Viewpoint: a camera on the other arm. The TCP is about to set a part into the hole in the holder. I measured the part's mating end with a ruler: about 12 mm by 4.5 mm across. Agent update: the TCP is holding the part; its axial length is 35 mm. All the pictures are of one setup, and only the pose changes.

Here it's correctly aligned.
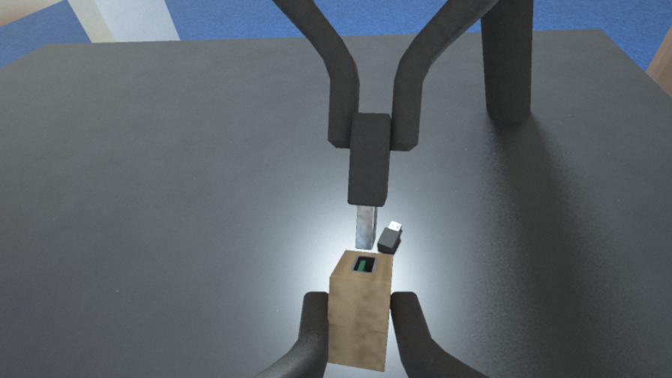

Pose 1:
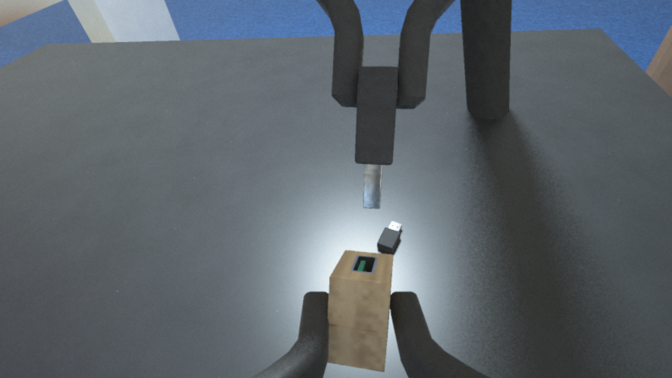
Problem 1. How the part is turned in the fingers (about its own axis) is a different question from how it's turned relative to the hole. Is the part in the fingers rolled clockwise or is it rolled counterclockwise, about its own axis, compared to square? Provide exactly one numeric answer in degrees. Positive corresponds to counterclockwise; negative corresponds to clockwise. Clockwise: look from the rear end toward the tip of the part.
0
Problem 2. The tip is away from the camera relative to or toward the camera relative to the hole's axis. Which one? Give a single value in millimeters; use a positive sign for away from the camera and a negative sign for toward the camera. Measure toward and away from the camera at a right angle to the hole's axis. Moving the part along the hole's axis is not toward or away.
1.3

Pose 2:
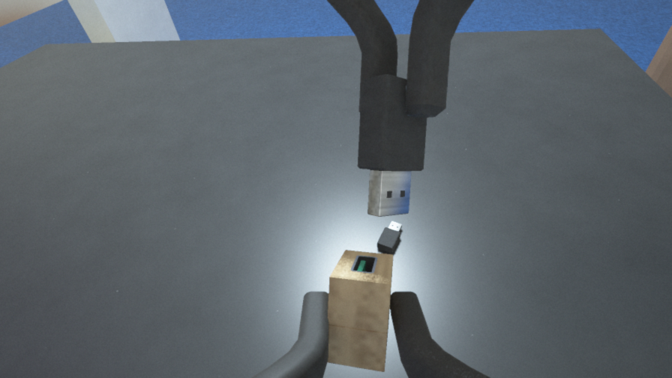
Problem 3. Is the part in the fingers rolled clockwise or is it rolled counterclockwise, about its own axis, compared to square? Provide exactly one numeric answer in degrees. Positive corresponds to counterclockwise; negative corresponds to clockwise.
0
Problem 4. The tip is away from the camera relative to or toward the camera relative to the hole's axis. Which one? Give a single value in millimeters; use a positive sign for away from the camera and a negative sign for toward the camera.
-0.6

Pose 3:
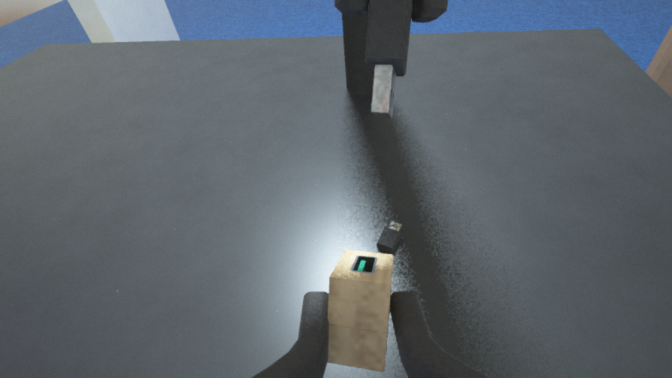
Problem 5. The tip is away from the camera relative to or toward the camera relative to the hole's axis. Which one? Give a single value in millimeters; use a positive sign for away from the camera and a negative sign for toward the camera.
1.7

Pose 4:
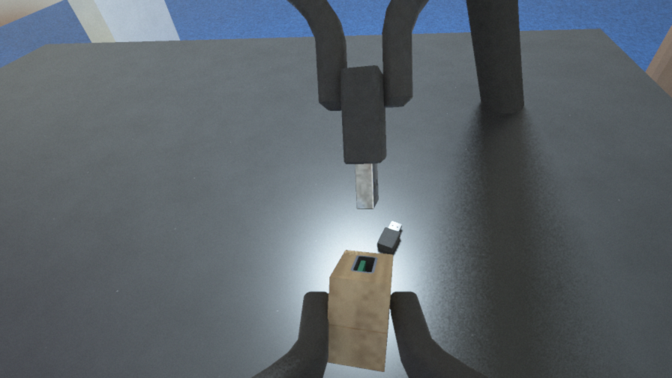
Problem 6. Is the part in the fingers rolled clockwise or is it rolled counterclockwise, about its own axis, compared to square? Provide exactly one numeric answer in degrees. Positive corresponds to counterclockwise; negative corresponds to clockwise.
-3
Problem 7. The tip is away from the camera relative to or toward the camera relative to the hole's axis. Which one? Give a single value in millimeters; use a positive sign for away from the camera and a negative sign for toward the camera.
0.0

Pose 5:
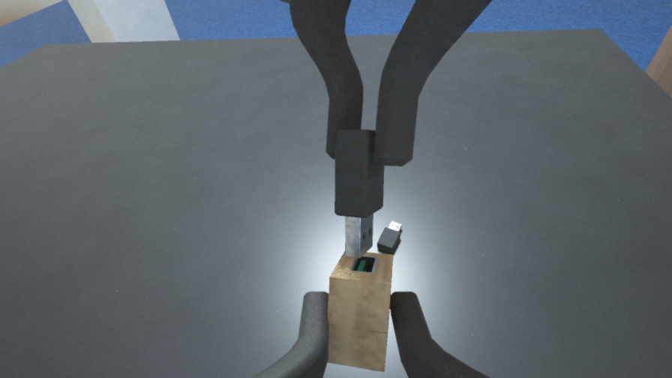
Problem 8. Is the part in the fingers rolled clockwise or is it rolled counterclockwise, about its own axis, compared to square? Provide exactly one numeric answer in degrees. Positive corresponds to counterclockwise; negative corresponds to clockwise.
31
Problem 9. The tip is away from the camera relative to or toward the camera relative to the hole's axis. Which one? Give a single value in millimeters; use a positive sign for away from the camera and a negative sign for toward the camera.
4.2

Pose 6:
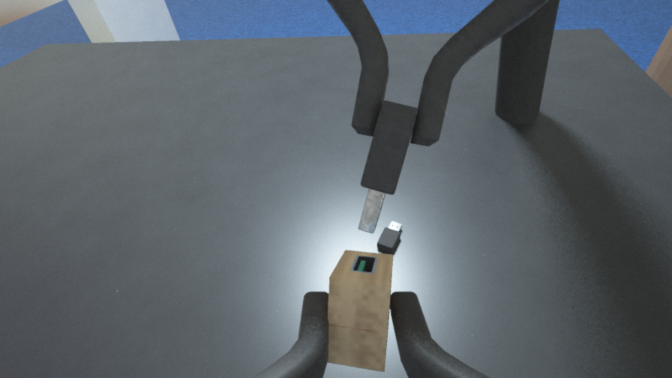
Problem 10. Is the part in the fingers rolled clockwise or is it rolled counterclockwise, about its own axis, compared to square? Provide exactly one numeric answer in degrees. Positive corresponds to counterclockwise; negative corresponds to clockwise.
0
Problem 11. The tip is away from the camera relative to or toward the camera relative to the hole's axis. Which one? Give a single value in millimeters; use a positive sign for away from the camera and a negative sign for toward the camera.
4.7

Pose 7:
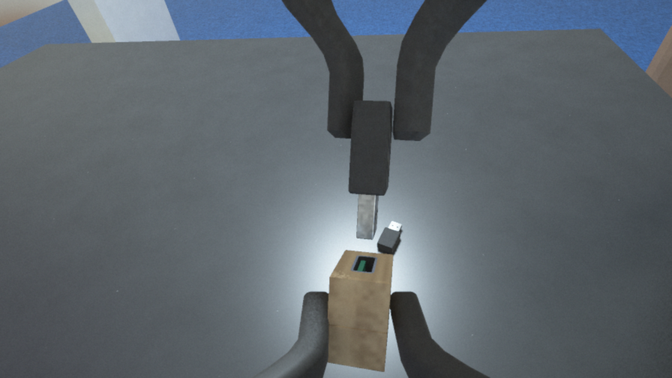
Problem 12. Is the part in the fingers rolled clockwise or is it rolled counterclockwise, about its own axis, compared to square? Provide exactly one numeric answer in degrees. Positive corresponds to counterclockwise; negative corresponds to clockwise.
28
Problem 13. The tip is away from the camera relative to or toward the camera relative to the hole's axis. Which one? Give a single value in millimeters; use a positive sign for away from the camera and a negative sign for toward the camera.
-0.2
